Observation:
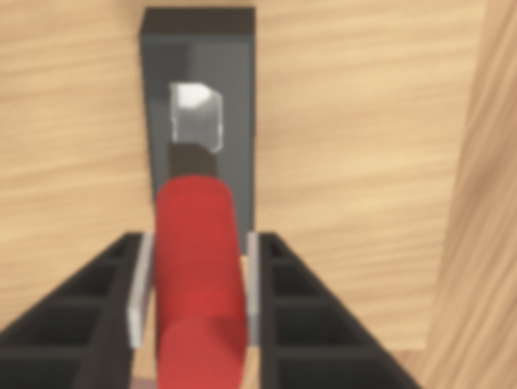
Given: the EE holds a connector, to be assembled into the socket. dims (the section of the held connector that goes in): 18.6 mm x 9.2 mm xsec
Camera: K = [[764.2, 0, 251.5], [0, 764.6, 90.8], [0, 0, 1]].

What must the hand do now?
Tilt the connector's rear end 7 deg left, pivoting on its leading end. Twist it 6 deg counterclockwise, as seen from its rear end. Shift the connector 0.0019 m away from the camera. Then guide it straight in.
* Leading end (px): (189, 180)
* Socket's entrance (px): (197, 121)
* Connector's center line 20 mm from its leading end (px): (194, 253)
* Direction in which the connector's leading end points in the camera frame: [-0.12, -0.54, 0.84]
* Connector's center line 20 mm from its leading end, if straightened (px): (180, 252)
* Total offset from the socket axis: 0.0019 m
